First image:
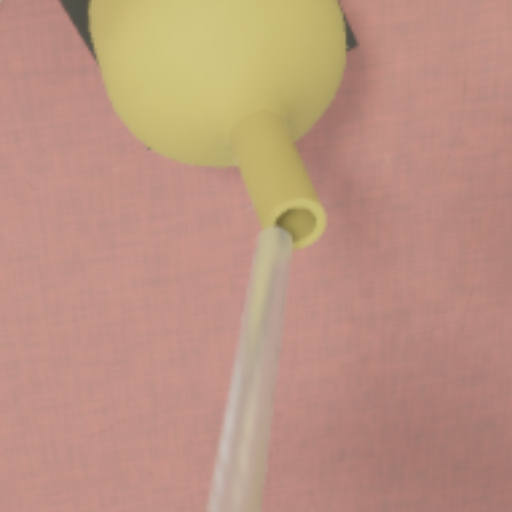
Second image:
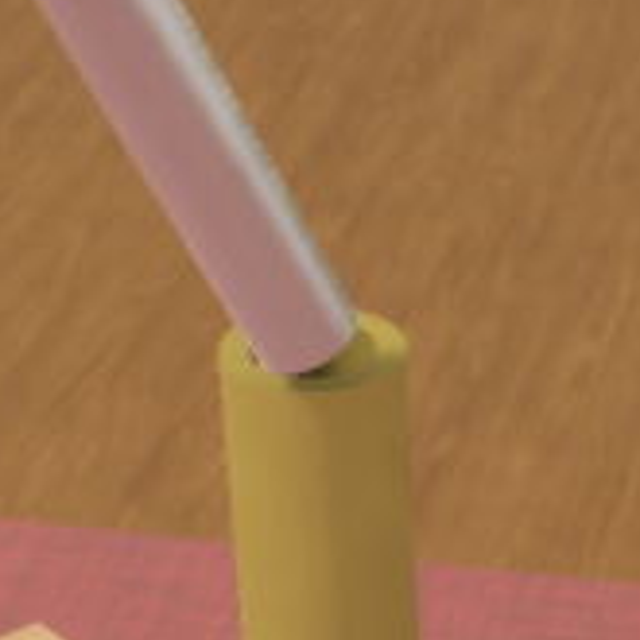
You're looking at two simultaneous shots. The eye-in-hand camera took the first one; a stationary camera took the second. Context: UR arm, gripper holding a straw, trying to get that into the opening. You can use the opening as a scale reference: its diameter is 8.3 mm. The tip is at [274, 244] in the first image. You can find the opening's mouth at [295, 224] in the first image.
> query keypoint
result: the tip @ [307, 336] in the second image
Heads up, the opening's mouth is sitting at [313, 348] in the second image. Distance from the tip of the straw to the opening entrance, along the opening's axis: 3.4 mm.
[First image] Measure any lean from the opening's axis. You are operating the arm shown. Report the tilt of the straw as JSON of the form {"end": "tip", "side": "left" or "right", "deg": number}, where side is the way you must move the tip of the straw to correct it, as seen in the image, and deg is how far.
{"end": "tip", "side": "left", "deg": 9.6}

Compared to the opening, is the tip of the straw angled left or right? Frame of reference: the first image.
Right.

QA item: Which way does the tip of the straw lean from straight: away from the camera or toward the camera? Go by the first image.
The tip leans 22.7° away from the camera.

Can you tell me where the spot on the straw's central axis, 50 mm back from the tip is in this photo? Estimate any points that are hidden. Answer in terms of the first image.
[258, 351]

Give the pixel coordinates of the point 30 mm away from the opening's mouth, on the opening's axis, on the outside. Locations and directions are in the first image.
[336, 326]

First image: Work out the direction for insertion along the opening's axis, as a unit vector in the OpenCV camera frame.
[-0.20, -0.59, 0.79]

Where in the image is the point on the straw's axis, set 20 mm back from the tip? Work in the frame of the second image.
[158, 84]

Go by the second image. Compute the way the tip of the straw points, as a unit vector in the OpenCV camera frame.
[0.30, 0.60, 0.74]

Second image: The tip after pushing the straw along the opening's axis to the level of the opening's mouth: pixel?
[310, 384]

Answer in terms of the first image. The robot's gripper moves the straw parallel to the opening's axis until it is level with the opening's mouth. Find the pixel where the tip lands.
[270, 233]

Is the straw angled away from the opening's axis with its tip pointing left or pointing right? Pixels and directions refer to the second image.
Right

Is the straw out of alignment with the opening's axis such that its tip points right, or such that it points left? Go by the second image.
Right

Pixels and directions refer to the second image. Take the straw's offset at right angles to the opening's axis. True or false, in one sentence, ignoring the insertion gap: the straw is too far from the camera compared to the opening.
False, it is not too far from the camera.

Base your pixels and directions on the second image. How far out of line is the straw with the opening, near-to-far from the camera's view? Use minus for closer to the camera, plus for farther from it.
-5.0 mm

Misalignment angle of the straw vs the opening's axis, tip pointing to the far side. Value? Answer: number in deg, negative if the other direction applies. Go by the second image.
10.1

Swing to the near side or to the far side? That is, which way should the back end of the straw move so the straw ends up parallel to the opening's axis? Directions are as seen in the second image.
Far side
